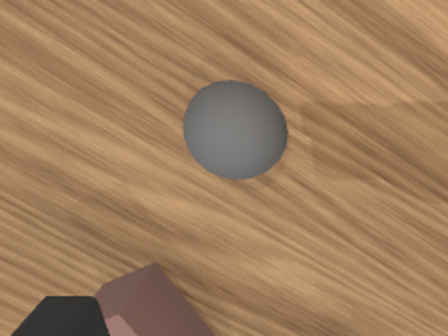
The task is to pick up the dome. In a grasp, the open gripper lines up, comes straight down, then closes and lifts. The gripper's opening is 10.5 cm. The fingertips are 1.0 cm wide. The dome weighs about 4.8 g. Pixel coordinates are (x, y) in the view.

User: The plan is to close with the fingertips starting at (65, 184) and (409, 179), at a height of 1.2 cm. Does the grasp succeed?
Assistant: No.
